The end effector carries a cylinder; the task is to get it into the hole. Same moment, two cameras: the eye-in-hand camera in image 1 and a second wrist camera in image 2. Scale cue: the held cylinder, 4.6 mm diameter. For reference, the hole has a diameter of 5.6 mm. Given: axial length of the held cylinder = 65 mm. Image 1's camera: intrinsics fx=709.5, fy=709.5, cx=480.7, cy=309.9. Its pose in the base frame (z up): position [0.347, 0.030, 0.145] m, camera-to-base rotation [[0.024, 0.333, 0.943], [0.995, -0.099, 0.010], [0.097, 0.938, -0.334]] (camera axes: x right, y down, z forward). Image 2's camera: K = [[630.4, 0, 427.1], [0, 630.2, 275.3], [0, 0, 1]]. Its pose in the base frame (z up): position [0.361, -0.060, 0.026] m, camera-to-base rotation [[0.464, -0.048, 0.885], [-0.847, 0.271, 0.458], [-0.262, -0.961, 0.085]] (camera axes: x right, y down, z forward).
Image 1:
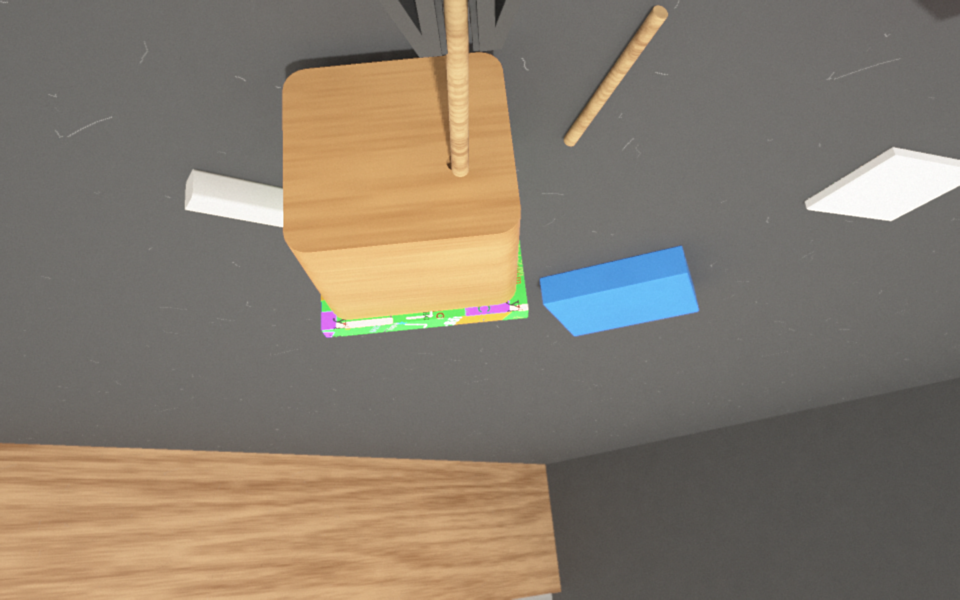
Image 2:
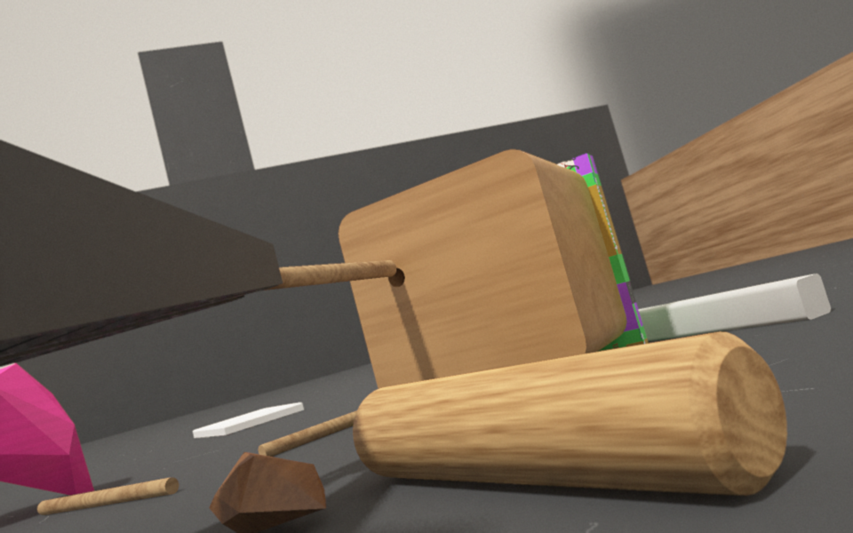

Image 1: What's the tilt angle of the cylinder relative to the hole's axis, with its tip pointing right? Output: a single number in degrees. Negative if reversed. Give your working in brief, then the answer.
Tip at [460, 169]
50 mm back along its center line: [456, 39]
If it were straight, that would be at [447, 39]
The difference has a component of 9.5 px right
At about 4.98 px/mm, that's 9.5 / 4.98 = 1.9 mm
Its tail end leans asin(1.9 / 50) = 2° that way, so its tip points left
=> -2
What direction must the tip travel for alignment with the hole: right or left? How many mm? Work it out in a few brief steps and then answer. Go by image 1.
Tip at [460, 169], hole at [456, 162]
Gap along the axis ≈ 1.2 mm
Pushed straight in, it lands at [460, 171]
Its miss has a component of 2.8 px right
Scale that way ≈ 3.71 px/mm
Offset = 2.8 / 3.71 = 0.8 mm
=> left, 0.8 mm
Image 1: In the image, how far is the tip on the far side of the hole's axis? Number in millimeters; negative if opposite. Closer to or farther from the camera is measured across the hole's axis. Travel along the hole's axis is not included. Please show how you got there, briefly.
Image 1: tip at [460, 169], hole at [456, 162]
Image 2: tip at [389, 268], hole at [396, 277]
Let g be the gap along the axis, d the offset away from image 1's camera, and s the offset to the right in image 1
s ≈ 0.8 mm
In image 1 it looks -1.9 mm out along the axis: 0.52 g + 0.85 d = -1.9
In image 2 it looks 1.7 mm out along the axis: 0.51 g - 0.16 d + 0.85 s = 1.7
Solving: g = 1.1 mm, d = -2.9 mm
=> -2.9
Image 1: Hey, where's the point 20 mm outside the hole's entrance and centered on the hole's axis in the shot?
[452, 118]
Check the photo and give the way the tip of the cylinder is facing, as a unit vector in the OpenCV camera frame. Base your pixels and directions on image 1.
[-0.01, 0.34, 0.94]
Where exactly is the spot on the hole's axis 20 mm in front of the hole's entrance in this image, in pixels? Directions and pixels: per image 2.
[356, 281]
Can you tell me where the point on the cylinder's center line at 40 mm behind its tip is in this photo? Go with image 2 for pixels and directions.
[293, 277]
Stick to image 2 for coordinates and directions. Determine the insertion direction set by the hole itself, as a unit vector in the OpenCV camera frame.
[0.46, -0.05, 0.88]
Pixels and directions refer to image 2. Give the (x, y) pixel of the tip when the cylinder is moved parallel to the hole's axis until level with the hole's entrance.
[391, 268]
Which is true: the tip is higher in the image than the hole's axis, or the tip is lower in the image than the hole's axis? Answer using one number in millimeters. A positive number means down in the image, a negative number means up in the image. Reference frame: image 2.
-2.7
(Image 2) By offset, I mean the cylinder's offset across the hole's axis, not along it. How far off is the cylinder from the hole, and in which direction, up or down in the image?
2.7 mm up
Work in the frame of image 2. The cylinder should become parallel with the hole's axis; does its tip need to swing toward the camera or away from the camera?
away
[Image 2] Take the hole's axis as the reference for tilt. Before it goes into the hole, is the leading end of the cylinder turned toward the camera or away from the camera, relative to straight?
toward
